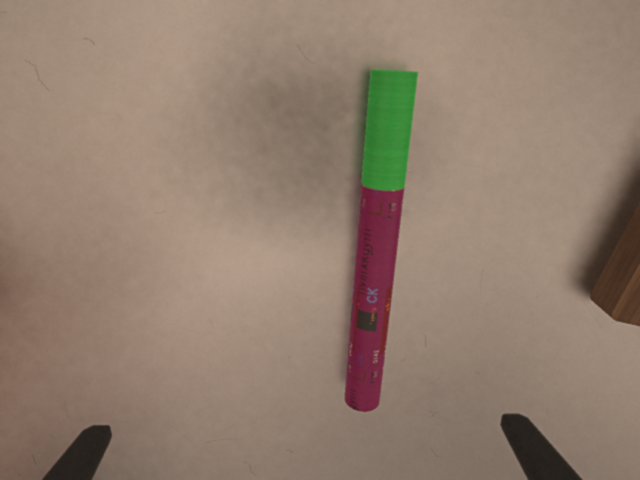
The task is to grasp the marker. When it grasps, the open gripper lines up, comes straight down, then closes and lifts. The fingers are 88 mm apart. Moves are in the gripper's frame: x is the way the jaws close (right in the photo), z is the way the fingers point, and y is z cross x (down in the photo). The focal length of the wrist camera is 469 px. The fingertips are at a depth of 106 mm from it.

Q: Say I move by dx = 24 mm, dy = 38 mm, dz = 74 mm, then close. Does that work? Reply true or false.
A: false

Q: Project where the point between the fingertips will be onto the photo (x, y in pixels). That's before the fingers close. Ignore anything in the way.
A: (367, 361)

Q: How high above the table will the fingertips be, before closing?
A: 20 mm

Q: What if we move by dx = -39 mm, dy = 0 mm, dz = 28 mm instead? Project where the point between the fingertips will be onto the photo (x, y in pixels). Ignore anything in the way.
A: (167, 354)

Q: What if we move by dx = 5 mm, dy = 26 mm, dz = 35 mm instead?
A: (325, 407)
